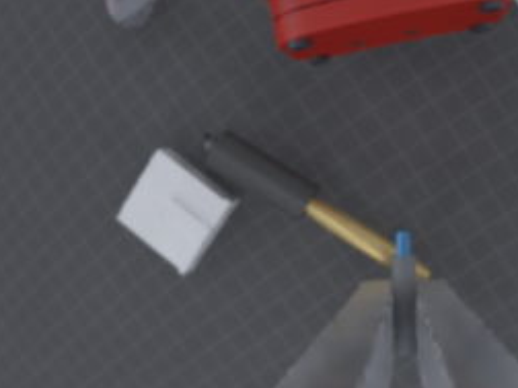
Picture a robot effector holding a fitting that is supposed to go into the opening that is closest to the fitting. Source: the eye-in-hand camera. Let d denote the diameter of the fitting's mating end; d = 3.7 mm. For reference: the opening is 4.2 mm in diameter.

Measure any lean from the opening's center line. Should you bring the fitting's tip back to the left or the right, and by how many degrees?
The left, 10°
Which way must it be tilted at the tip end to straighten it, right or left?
left
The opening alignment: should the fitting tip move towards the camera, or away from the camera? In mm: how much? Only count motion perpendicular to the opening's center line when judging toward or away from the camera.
Can't tell exactly from this view: probably between 2.0 mm towards and 11.0 mm away. A closer look or another angle would help.
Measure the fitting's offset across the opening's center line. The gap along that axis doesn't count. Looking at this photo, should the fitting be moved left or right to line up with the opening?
It should be moved left.
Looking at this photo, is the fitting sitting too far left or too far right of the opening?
It's sitting too far right.
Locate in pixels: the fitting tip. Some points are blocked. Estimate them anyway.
[403, 230]
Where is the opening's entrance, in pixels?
[358, 43]
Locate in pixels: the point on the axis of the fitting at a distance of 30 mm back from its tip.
[405, 339]
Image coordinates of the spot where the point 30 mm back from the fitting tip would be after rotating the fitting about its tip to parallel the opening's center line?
[424, 337]
